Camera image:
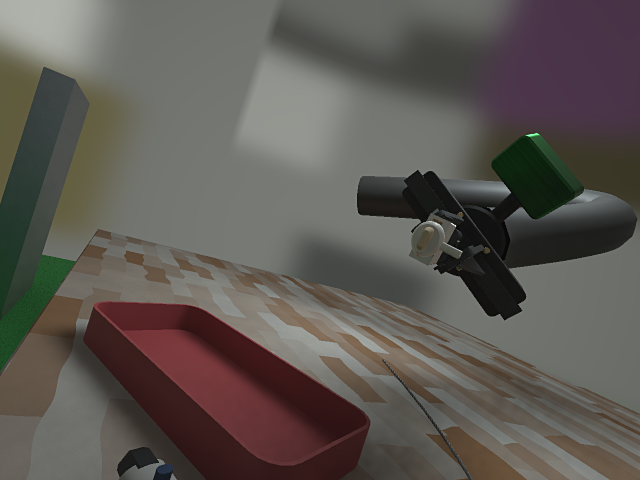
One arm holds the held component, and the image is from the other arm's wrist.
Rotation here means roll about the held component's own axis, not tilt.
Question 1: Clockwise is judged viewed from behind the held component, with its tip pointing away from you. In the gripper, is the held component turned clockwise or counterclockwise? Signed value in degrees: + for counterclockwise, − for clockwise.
-29
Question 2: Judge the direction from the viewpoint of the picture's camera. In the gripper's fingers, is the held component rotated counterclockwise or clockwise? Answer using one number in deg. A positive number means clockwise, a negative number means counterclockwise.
-29
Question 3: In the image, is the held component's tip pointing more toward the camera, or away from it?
Toward
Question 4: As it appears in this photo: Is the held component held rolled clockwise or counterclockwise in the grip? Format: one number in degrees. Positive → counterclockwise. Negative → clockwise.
29
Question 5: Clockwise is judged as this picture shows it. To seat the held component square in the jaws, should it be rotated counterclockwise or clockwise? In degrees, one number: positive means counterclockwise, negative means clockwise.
-29
